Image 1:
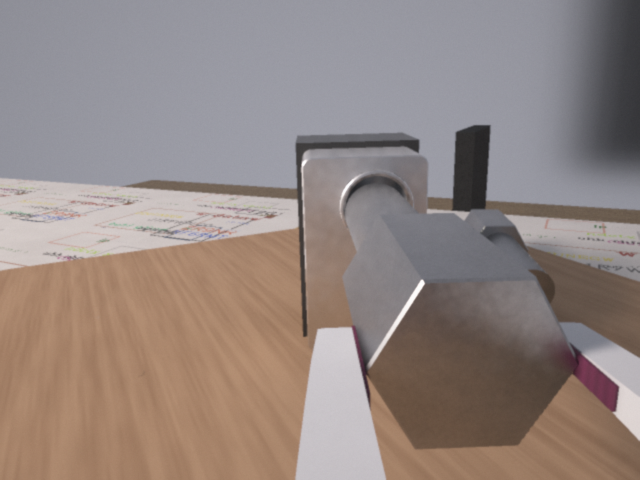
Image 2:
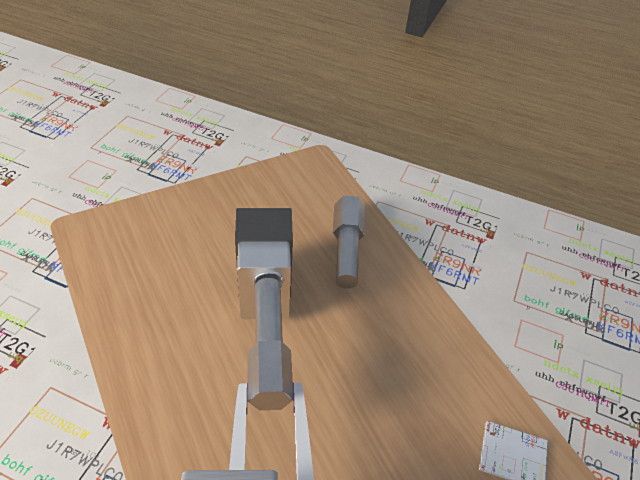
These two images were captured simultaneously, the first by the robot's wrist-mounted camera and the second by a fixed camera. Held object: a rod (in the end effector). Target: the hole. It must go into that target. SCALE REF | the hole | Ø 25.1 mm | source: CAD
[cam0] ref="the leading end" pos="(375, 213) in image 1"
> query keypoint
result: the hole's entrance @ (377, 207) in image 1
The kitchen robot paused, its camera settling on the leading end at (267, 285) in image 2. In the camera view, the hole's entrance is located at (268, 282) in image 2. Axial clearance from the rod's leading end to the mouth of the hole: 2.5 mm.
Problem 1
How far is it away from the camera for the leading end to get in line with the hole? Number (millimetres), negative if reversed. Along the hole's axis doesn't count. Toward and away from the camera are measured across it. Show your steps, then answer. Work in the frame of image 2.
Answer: Image 2: leading end at (267, 285), hole at (268, 282)
Image 1: leading end at (375, 213), hole at (377, 207)
Let g be the gap along the axis, d the offset away from image 2's camera, and s the offset to the right in image 2
s ≈ -0.9 mm
In image 2 it looks 3.1 mm out along the axis: 0.79 g + 0.62 d = 3.1
In image 1 it looks 1.7 mm out along the axis: 0.25 g + 0.84 d + 0.49 s = 1.7
Solving: g = 2.5 mm, d = 1.8 mm
=> -1.8

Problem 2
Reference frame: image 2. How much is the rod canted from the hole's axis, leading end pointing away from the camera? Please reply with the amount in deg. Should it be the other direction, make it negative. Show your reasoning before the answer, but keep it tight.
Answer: Leading end at (267, 285)
50 mm back along its center line: (268, 329)
If it were straight, that would be at (268, 329)
The difference has a component of 0.0 px away from the camera
At about 0.62 px/mm, that's 0.0 / 0.62 = 0.0 mm
Its tail end leans asin(0.0 / 50) = 0° that way
=> 0

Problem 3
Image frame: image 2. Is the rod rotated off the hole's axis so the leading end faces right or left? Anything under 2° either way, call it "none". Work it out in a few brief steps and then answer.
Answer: Leading end at (267, 285)
50 mm back along its center line: (268, 329)
If it were straight, that would be at (268, 329)
The difference has a component of 0.8 px right
At about 1.11 px/mm, that's 0.8 / 1.11 = 0.7 mm
Its tail end leans asin(0.7 / 50) = 1° that way, so its leading end points left
=> none
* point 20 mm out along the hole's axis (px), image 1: (384, 219)
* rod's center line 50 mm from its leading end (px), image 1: (398, 250)
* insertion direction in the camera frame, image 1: [-0.02, -0.27, 0.96]
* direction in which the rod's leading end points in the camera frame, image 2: [-0.08, -0.74, 0.67]
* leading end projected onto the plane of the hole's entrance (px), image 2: (267, 283)
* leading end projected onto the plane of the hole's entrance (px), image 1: (374, 211)
